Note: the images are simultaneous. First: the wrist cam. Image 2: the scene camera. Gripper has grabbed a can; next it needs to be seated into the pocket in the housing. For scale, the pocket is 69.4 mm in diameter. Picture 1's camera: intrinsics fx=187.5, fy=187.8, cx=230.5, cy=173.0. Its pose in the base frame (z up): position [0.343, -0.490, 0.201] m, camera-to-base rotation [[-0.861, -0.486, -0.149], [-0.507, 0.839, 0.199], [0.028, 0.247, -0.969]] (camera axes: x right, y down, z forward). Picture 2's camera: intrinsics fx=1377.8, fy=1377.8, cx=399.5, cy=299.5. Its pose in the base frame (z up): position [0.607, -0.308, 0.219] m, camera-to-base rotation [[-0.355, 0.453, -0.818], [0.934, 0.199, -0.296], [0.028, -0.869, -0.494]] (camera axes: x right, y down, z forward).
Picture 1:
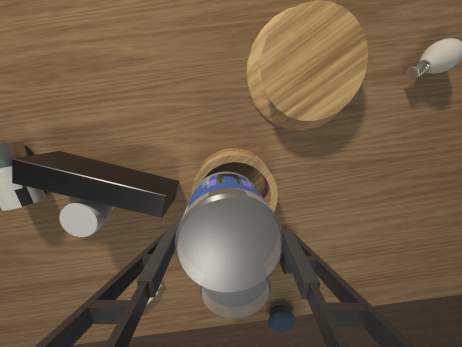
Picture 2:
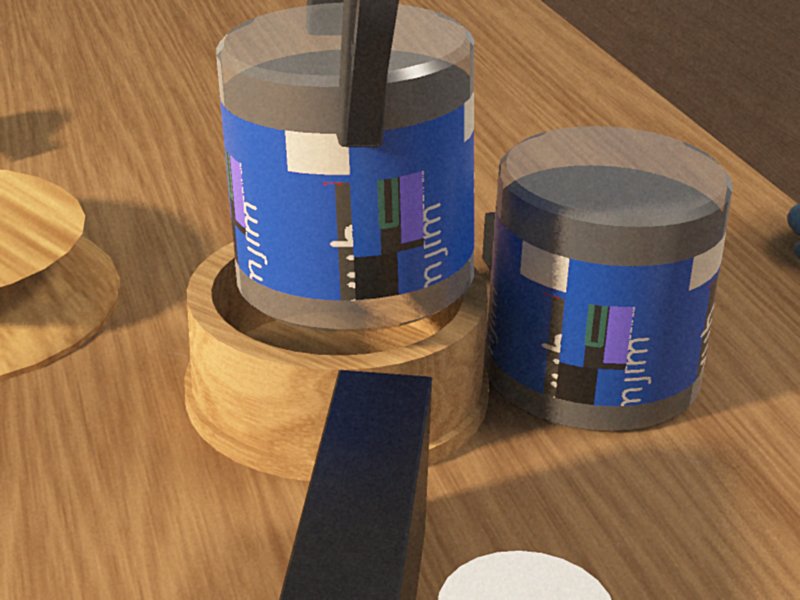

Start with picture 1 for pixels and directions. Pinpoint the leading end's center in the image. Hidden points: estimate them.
(225, 205)
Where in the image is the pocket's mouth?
(234, 198)
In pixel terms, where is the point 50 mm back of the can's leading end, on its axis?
(228, 232)
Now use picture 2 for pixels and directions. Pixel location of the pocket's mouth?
(338, 288)
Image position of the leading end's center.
(356, 277)
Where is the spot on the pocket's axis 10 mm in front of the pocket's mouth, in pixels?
(338, 256)
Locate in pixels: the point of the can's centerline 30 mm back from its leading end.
(351, 174)
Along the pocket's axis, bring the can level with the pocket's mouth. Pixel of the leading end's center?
(355, 303)
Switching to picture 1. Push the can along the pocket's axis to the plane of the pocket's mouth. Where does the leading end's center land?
(225, 201)
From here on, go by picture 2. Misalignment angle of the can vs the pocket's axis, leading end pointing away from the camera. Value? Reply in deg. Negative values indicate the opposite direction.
-2
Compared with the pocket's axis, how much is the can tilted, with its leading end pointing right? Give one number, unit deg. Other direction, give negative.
3
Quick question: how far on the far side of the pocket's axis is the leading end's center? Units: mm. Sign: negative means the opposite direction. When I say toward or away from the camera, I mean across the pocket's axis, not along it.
-8
